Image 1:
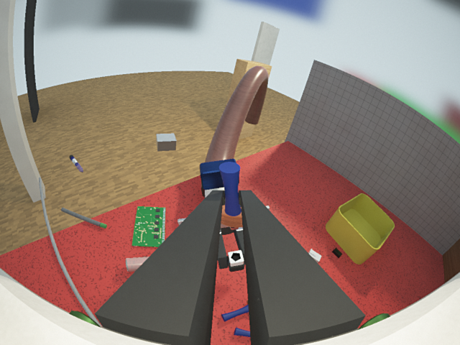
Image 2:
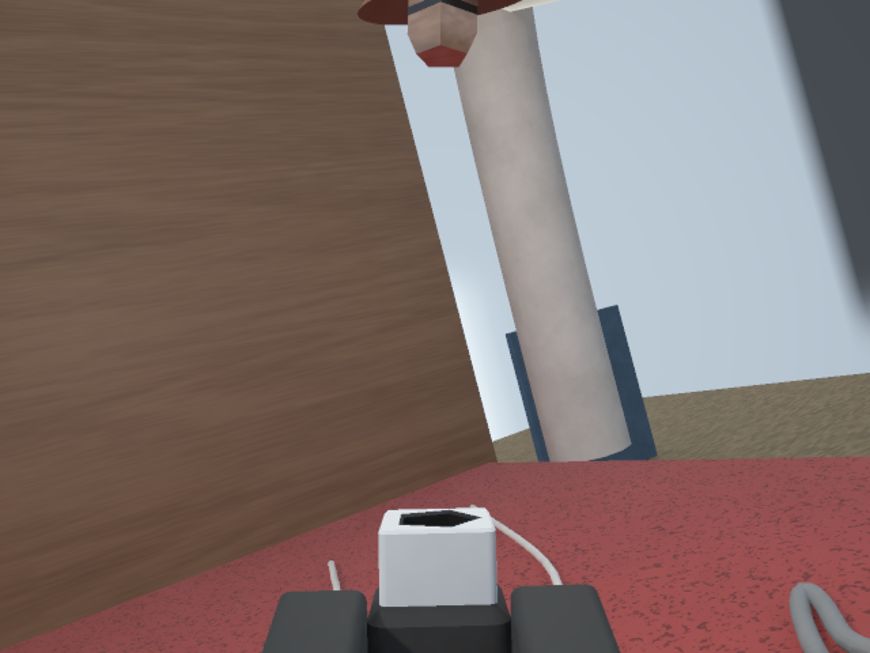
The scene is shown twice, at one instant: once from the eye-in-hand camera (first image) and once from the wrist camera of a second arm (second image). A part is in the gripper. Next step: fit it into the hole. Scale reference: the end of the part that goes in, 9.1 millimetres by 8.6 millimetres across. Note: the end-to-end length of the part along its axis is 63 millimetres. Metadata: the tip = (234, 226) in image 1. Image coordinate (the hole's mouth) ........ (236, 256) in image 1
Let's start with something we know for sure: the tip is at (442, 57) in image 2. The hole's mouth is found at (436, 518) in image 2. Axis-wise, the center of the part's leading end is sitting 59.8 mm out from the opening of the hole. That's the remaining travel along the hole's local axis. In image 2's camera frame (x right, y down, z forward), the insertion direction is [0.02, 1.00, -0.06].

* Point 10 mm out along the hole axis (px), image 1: (236, 252)
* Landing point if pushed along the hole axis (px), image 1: (234, 257)
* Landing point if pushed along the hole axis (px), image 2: (453, 517)
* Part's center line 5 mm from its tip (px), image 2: (443, 21)
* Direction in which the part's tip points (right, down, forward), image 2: [-0.03, 1.00, -0.09]
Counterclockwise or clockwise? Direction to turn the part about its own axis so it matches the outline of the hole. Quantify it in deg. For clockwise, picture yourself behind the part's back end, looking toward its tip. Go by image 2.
22.7° counterclockwise
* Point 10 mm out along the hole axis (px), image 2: (434, 438)
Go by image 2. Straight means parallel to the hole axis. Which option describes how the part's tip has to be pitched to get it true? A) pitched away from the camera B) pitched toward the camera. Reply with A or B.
A
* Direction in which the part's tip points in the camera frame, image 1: [0.05, 0.74, 0.67]
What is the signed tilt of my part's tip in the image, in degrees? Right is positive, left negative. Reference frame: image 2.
-3.0°
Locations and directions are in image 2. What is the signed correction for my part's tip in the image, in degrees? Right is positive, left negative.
3.0°
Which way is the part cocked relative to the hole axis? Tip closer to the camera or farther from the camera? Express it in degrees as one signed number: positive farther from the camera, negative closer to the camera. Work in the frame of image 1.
2.6
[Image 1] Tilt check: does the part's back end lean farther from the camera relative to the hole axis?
No
